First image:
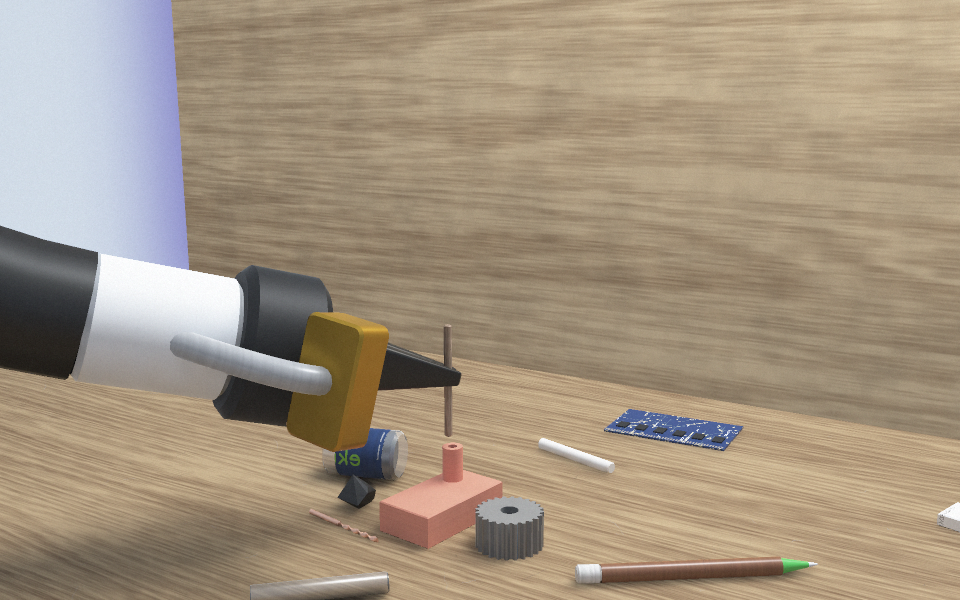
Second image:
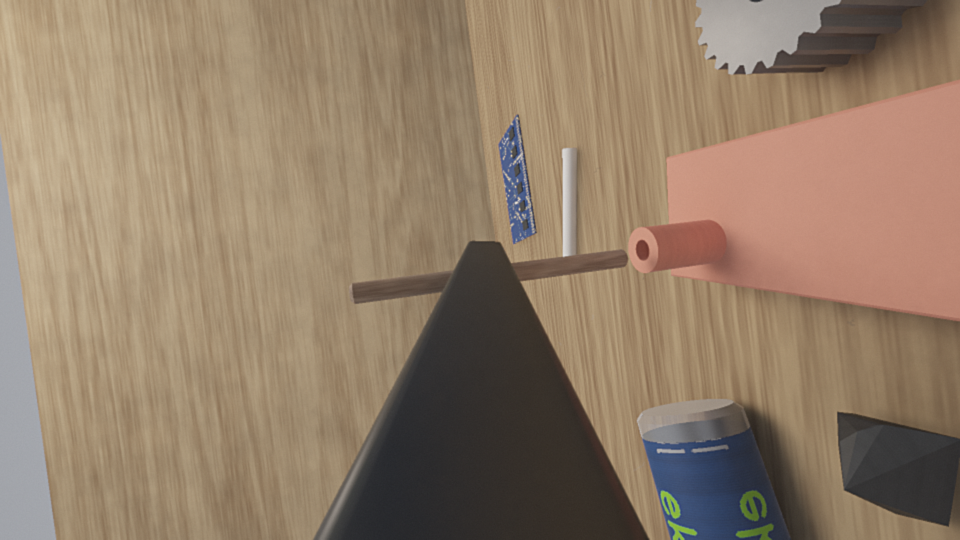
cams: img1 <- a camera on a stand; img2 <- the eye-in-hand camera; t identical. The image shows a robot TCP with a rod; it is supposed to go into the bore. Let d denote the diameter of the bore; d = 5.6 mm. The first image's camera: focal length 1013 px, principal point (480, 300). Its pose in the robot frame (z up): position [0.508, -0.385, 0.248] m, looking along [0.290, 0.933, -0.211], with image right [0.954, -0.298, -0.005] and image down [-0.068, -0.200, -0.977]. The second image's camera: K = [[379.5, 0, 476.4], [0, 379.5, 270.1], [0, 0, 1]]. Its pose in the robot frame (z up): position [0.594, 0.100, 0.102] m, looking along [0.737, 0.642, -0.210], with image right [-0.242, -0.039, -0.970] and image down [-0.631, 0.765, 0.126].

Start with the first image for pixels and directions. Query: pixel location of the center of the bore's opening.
(452, 446)
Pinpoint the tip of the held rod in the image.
(448, 435)
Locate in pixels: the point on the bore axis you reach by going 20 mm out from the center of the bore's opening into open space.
(452, 413)
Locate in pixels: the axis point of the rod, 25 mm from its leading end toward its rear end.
(448, 394)
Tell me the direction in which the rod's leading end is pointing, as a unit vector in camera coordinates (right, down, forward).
[0.00, 0.98, 0.21]
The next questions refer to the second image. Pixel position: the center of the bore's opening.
(642, 250)
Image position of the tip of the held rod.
(624, 258)
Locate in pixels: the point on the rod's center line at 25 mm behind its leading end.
(531, 270)
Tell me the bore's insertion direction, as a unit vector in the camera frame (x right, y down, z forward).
[0.97, -0.13, 0.21]
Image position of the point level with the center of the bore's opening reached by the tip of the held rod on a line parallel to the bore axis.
(647, 254)
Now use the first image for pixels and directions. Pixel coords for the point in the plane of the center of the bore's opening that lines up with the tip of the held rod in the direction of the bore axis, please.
(448, 446)
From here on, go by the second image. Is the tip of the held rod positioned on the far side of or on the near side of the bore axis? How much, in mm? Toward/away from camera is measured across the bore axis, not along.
near side, 2 mm
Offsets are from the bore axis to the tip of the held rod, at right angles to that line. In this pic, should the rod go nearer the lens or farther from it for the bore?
Farther
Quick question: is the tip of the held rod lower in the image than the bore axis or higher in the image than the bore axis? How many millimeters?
lower, 1 mm
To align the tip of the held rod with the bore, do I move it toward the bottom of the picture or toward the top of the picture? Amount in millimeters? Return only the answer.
up, 1 mm
